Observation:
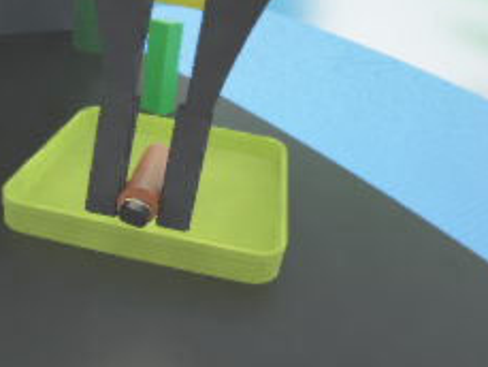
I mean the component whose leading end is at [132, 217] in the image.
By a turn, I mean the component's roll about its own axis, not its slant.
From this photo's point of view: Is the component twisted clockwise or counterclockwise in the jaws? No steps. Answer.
Clockwise
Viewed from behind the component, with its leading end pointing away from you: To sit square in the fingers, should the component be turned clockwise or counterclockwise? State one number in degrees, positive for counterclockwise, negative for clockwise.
-9
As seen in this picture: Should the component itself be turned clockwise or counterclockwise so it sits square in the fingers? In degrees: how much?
Counterclockwise, 9°
